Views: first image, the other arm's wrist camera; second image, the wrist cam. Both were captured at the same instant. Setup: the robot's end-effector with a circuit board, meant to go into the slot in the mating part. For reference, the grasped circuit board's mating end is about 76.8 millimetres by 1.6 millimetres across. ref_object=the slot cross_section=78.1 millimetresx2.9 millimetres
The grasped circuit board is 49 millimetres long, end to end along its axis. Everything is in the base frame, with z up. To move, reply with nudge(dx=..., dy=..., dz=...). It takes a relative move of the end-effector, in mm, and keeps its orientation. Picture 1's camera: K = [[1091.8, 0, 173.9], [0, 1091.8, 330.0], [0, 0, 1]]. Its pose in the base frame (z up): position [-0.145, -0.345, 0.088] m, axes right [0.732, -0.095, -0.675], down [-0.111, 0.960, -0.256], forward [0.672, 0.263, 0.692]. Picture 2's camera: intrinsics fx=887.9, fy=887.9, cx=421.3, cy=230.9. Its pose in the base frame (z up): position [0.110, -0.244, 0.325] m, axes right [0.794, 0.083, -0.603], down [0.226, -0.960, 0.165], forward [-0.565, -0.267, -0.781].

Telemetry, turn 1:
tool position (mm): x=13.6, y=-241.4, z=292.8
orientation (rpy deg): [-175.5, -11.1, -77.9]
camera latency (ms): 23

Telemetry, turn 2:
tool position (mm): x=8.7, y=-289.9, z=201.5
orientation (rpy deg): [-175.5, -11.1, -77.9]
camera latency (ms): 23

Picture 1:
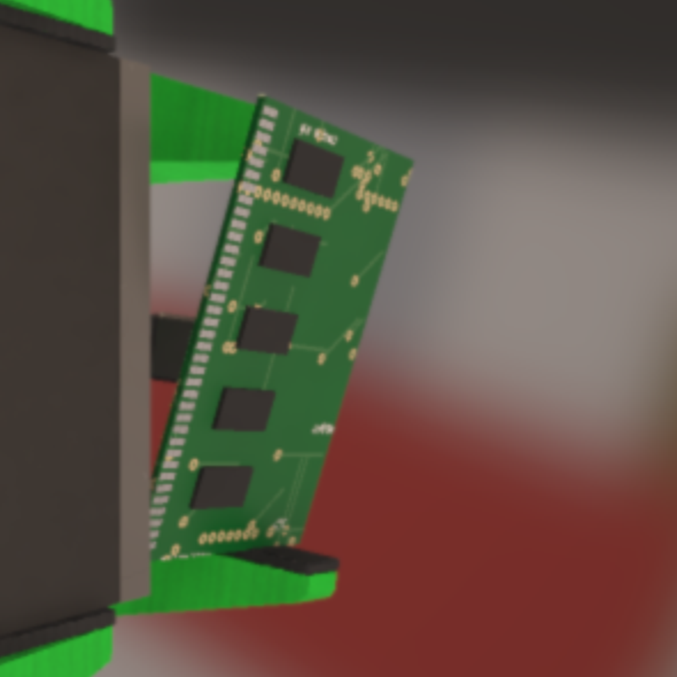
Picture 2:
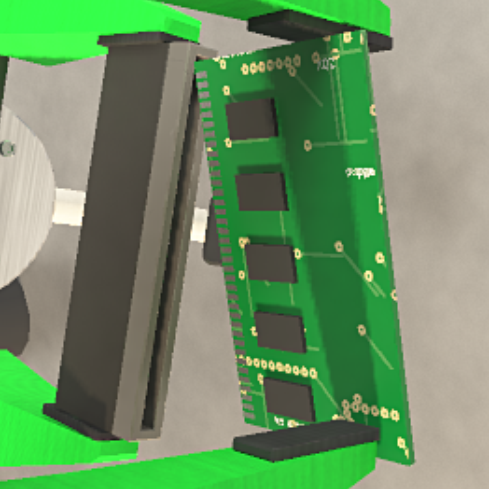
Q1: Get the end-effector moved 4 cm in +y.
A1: nudge(dx=0.0, dy=40.0, dz=0.0)
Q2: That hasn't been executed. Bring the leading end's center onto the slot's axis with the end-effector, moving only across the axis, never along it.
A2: nudge(dx=-0.8, dy=1.4, dz=7.7)
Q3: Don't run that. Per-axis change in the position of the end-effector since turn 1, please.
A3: x=-4.9, y=-48.5, z=-91.3
